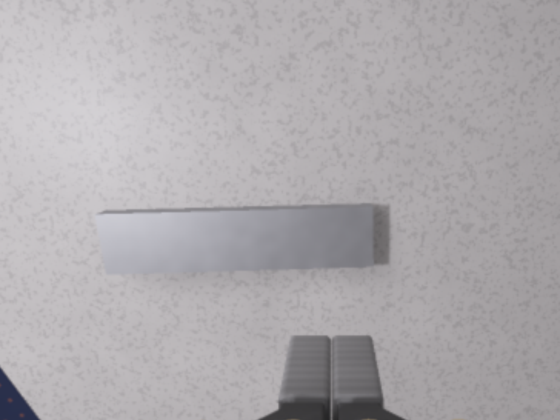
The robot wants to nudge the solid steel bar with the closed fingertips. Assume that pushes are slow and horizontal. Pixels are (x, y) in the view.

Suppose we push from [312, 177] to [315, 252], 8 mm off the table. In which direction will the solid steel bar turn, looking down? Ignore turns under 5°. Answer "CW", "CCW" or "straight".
CW
